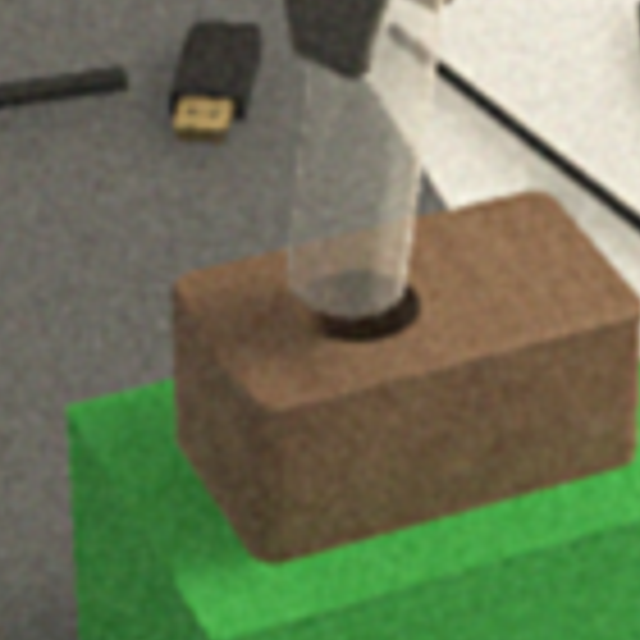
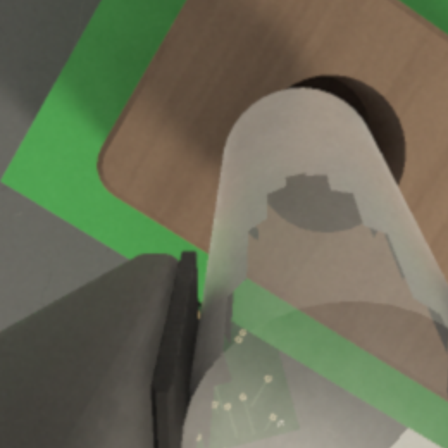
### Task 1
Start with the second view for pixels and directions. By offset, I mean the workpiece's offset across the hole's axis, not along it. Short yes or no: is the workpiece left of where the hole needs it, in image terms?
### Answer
Yes

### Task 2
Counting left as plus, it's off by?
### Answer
4.8 mm

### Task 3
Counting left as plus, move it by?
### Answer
-4.8 mm

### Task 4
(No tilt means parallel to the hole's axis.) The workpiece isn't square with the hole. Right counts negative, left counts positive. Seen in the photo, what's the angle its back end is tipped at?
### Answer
2°

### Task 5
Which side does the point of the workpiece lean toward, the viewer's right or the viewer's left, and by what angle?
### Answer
The viewer's right, 2°

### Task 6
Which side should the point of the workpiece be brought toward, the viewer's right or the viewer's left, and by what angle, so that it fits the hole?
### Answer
The viewer's left, 2°

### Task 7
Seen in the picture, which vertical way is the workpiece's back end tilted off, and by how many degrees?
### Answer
Down, 8°

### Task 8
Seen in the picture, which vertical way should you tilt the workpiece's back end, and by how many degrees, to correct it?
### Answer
Up, 8°
